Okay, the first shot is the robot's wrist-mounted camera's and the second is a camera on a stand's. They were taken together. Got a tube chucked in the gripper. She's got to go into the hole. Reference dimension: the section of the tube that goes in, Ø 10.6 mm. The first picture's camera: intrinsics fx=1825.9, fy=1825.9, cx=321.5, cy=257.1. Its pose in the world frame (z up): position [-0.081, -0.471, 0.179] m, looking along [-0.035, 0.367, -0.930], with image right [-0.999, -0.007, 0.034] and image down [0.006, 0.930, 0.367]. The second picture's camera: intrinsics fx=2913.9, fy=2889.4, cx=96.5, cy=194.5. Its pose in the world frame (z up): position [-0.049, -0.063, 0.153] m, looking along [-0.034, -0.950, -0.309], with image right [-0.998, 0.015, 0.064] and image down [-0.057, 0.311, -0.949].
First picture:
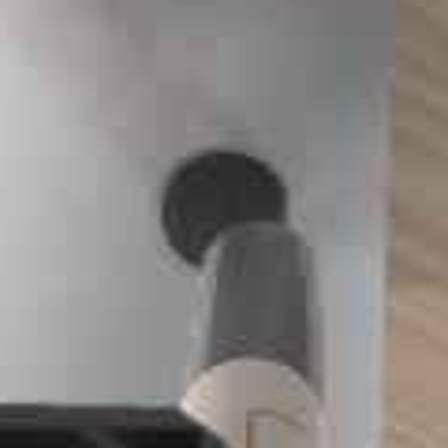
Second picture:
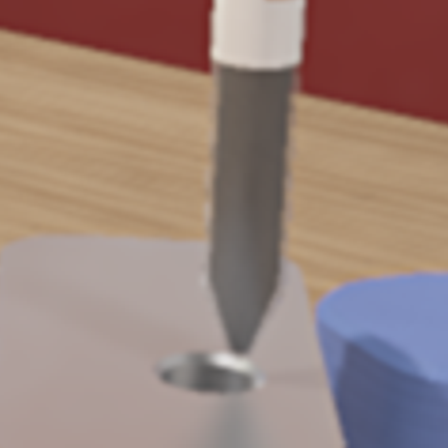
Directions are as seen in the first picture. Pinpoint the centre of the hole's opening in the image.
x=225, y=217

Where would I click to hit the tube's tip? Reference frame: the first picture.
x=263, y=241

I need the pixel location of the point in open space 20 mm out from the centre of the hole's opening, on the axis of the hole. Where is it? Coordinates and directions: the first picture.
x=222, y=300

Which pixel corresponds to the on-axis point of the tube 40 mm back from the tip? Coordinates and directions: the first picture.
x=251, y=426

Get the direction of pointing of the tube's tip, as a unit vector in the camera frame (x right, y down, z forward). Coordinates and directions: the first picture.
[-0.01, -0.35, 0.94]

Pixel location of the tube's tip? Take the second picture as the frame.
x=239, y=357

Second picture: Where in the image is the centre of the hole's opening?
x=209, y=372

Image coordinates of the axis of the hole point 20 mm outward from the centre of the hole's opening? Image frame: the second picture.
x=221, y=227

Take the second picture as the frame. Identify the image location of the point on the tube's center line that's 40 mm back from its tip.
x=256, y=56

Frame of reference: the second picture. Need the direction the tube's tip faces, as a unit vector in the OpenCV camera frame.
[-0.04, 0.96, 0.29]

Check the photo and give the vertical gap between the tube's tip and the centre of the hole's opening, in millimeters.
2.9 mm

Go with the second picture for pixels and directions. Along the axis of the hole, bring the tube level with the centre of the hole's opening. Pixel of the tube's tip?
x=237, y=378

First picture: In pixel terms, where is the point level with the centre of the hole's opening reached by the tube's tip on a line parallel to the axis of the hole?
x=263, y=230

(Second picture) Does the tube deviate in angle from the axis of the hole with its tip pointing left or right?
Right

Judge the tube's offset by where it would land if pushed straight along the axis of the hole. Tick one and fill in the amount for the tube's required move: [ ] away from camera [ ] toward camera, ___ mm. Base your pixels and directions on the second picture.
Away from camera, 1.0 mm

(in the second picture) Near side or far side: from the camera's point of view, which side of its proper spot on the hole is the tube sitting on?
Near side

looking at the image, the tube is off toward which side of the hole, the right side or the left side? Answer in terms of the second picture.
the right side

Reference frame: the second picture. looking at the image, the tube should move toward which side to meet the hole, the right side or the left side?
the left side

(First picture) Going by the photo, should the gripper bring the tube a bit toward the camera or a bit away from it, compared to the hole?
A bit toward the camera, 1.2 mm.
